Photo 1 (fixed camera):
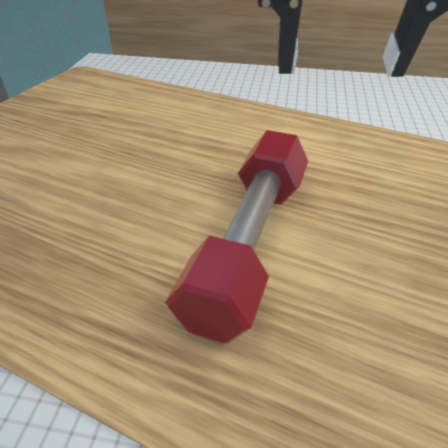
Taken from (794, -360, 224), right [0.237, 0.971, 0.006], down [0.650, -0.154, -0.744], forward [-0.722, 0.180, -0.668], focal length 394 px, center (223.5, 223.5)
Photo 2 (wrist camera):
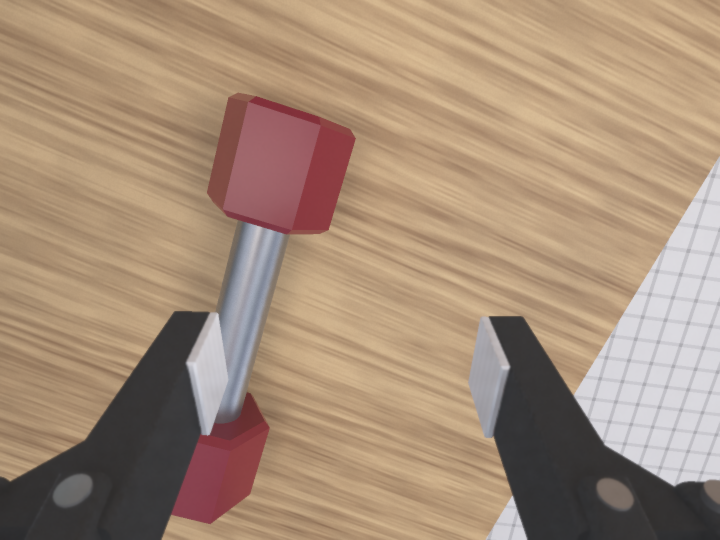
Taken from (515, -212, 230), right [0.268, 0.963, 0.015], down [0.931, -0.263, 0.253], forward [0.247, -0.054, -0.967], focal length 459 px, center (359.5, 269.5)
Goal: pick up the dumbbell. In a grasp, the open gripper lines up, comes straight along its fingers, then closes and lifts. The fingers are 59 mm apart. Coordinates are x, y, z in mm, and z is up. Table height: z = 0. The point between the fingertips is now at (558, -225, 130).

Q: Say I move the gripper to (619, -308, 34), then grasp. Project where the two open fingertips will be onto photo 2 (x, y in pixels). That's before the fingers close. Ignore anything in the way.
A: (157, 421) and (281, 422)

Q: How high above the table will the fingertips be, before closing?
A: 34 mm

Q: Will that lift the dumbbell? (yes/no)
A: no
